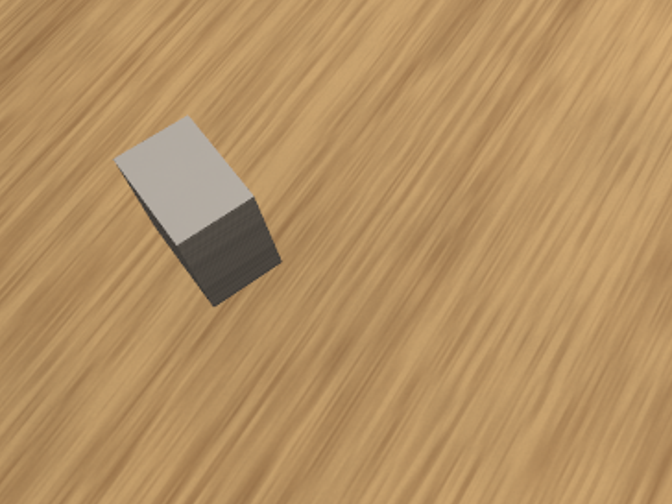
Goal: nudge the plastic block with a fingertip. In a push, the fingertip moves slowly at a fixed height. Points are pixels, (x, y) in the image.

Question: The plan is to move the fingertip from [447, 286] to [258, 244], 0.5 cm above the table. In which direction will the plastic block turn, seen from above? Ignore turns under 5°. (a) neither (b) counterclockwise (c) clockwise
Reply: a
